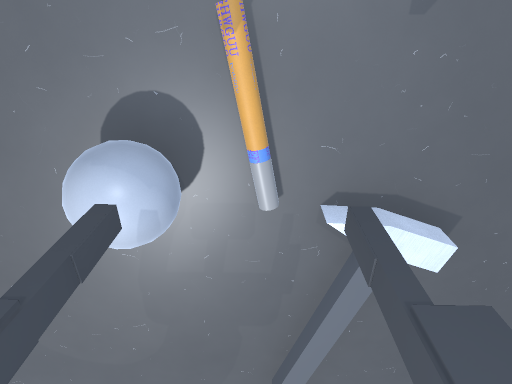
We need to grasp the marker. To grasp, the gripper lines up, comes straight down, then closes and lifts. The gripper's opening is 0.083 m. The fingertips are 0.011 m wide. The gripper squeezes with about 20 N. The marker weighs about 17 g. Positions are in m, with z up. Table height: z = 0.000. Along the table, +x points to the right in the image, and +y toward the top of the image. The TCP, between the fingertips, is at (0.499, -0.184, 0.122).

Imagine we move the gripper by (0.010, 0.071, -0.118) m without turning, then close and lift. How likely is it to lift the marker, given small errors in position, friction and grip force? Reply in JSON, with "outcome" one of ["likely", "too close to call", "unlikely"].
{"outcome": "likely"}

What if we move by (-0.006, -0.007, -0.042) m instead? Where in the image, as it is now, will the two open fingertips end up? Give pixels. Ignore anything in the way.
(144, 183) and (309, 184)

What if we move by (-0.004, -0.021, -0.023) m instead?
(139, 229) and (317, 231)

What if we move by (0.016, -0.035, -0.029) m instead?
(188, 243) and (352, 245)

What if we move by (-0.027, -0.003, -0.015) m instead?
(70, 202) and (269, 204)
